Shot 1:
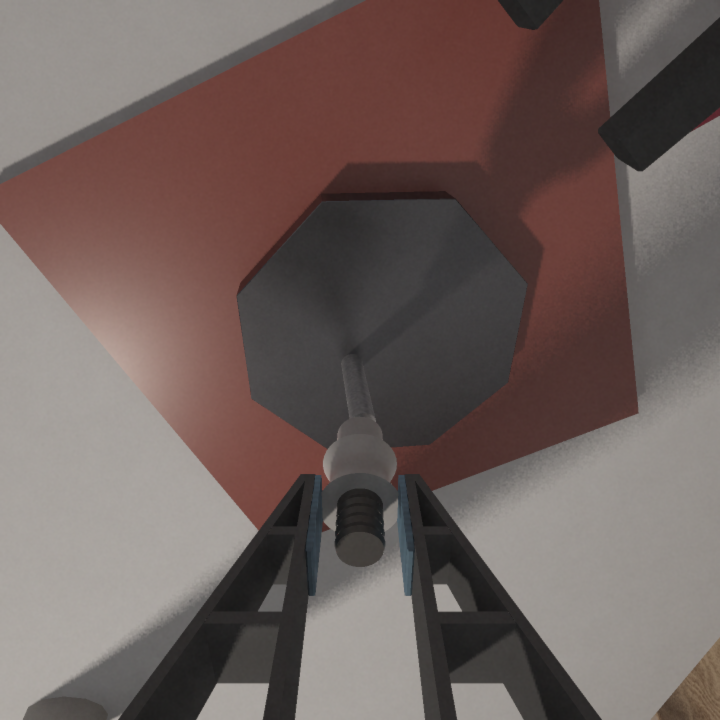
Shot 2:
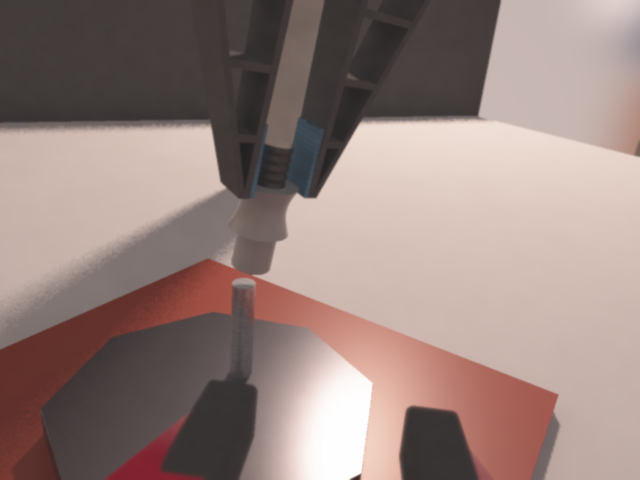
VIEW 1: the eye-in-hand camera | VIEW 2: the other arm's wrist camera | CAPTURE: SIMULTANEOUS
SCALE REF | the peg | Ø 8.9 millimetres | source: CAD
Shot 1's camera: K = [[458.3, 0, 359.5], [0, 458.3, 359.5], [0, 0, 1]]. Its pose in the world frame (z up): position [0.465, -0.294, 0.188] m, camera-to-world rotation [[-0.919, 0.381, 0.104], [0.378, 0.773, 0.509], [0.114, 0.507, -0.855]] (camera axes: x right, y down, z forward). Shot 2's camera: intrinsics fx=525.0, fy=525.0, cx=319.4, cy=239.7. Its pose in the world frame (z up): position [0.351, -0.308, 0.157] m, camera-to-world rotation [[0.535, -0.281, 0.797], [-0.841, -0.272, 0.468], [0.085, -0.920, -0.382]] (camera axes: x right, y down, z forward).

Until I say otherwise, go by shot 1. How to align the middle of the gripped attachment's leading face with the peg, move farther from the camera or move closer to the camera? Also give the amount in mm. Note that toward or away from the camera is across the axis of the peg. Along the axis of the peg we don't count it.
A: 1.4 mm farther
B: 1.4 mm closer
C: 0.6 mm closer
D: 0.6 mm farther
A
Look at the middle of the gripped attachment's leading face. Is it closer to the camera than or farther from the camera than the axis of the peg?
Closer
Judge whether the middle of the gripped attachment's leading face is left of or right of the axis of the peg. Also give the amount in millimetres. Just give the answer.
Left, 1.8 mm
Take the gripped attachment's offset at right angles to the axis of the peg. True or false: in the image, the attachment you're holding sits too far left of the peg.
True
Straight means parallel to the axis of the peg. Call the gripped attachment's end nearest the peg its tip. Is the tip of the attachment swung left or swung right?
It's swung right.
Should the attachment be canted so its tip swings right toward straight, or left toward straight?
Left
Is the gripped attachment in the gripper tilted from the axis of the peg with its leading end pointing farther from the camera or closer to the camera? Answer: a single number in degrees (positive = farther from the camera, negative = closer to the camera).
7
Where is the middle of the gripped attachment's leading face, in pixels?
(359, 435)
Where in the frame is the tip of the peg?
(363, 423)
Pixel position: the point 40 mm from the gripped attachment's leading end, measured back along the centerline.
(359, 526)
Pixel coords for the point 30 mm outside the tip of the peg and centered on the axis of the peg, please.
(375, 488)
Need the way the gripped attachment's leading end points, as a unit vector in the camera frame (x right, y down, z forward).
[0.00, -0.42, 0.91]
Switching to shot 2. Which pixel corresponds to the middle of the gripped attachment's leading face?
(250, 265)
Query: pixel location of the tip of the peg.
(243, 283)
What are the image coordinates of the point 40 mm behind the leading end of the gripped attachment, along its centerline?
(272, 163)
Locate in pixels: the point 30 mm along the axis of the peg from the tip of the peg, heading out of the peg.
(246, 208)
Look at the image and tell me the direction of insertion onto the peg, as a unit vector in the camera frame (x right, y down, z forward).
[-0.08, 0.92, 0.38]
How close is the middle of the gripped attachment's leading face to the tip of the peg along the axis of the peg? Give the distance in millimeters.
7.5 mm
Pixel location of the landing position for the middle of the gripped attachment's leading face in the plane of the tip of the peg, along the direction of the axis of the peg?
(250, 283)
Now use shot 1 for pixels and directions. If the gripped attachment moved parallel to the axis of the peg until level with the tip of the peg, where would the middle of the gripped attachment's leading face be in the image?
(357, 421)
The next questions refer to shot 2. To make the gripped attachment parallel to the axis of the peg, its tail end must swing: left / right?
Left
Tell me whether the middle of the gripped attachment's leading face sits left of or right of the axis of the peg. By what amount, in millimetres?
Right, 2.3 mm
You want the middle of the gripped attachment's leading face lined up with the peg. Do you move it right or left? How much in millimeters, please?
Left, 2.3 mm
